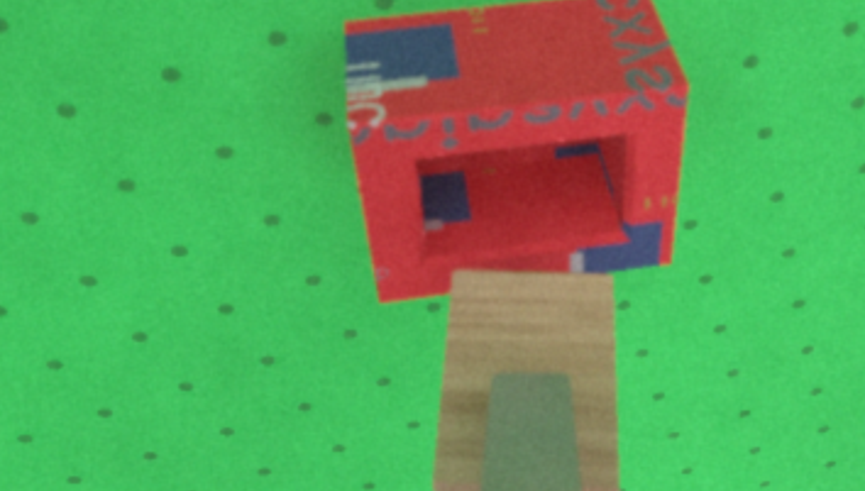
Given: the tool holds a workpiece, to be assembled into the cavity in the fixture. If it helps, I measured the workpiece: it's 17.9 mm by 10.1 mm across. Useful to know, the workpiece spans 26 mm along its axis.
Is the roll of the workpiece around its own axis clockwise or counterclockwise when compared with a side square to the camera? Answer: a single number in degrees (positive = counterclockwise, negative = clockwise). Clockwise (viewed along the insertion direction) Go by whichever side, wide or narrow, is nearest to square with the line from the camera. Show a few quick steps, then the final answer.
Across its leading end, its midline runs from [463, 290] to [602, 294]
Square to the camera, that would run from [463, 289] to [602, 294]
So it's rolled about 1° counterclockwise
Answer: 1
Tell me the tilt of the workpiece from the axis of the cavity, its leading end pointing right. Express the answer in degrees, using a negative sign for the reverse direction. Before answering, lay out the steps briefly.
Leading end at [532, 292]
10 mm back along its center line: [530, 369]
If it were straight, that would be at [547, 362]
The difference has a component of 18.0 px left
At about 9.18 px/mm, that's 18.0 / 9.18 = 2.0 mm
Its back end leans asin(2.0 / 10) = 12° that way, so its leading end points right
Answer: 12
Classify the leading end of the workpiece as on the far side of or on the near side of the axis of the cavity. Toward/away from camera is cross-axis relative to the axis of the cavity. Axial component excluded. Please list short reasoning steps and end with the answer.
Leading end at [532, 292], cavity at [525, 202]
Gap along the axis ≈ 6.2 mm
Pushed straight in, it lands at [524, 253]
Its miss has a component of 49.0 px to the far side
Scale that way ≈ 5.82 px/mm
Offset = 49.0 / 5.82 = 8.4 mm
Answer: far side
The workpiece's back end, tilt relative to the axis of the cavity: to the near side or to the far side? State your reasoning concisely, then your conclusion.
Leading end at [532, 292]
10 mm back along its center line: [530, 369]
If it were straight, that would be at [547, 362]
The difference has a component of 4.3 px to the far side
At about 5.52 px/mm, that's 4.3 / 5.52 = 0.8 mm
Its back end leans asin(0.8 / 10) = 5° that way, so its leading end points to the near side
Answer: far side
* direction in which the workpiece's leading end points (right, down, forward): [0.03, -0.71, 0.70]
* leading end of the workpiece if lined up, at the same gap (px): [533, 241]
